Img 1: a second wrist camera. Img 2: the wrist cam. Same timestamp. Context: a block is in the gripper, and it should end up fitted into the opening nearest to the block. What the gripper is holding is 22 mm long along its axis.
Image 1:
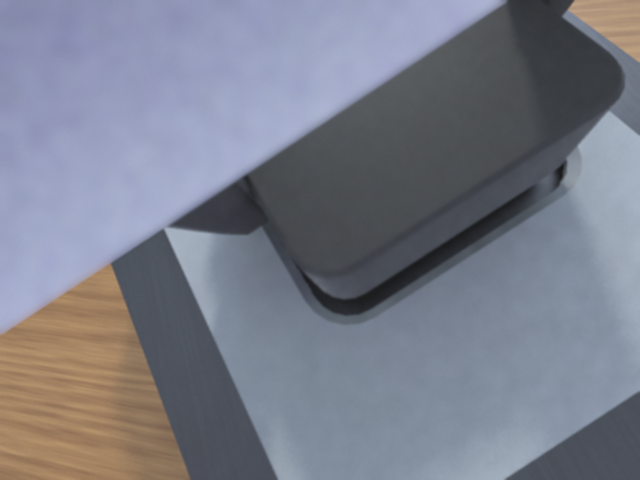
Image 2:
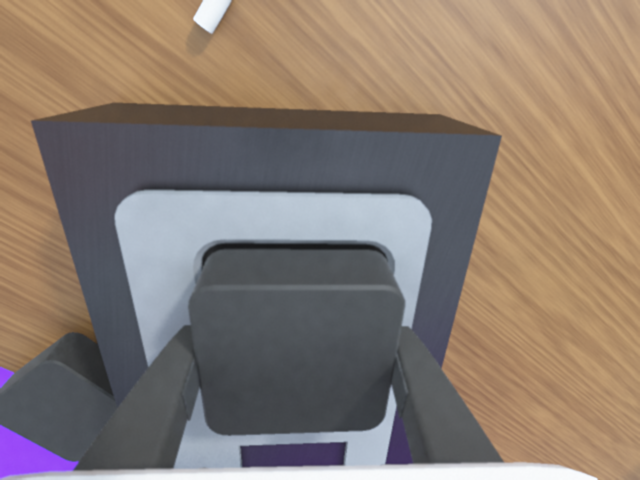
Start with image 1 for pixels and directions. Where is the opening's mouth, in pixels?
[376, 143]
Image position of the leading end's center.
[376, 135]
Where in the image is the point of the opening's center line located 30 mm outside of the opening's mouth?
[369, 37]
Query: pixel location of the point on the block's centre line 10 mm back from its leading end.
[374, 107]
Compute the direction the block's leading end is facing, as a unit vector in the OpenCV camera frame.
[0.19, 0.31, 0.93]
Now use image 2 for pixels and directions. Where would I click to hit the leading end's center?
[297, 322]
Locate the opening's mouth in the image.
[295, 323]
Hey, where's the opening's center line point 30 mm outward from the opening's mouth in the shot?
[296, 391]
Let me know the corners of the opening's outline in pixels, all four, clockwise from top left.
[196, 244], [392, 245], [372, 383], [214, 387]
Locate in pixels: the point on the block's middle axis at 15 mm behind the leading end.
[297, 353]
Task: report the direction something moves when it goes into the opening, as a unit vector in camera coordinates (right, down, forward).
[-0.07, -0.44, 0.89]
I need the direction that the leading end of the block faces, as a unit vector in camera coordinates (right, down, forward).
[-0.07, -0.44, 0.89]
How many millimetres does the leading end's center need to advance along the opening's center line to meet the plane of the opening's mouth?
1.2 mm
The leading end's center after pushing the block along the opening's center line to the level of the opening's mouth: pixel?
[297, 320]
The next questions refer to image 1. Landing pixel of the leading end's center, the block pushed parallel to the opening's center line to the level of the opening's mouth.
[376, 138]
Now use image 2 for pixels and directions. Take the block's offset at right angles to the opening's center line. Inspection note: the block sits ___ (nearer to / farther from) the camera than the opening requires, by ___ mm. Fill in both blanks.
Nearer to, 1.2 mm
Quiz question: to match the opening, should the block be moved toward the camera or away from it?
Away from it
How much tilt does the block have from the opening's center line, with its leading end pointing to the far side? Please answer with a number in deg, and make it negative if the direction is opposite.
0
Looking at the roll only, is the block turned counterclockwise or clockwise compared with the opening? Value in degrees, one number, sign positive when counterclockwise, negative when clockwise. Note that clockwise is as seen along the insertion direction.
0
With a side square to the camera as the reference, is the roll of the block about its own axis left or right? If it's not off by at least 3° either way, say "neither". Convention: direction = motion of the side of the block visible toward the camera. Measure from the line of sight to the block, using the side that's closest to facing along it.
neither
